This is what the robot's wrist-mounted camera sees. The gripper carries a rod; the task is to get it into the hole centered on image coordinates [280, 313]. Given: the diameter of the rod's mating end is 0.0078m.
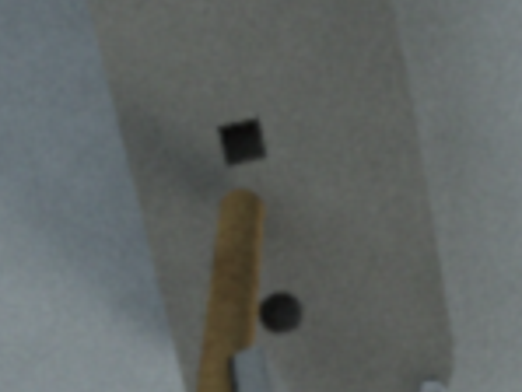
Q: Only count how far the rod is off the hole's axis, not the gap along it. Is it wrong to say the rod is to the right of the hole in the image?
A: Yes
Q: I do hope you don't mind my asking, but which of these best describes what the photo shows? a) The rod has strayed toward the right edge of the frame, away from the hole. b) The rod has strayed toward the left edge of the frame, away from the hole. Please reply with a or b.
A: b
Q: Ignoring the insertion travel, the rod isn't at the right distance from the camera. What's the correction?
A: Move it farther from the camera.
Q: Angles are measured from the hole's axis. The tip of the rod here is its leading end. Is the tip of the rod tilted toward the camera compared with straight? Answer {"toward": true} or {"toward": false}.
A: {"toward": true}
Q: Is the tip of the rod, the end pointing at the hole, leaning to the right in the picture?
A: Yes
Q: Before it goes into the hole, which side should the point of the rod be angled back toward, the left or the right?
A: It should be angled back toward the left.
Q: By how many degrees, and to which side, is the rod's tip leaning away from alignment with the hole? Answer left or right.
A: 10 degrees, right
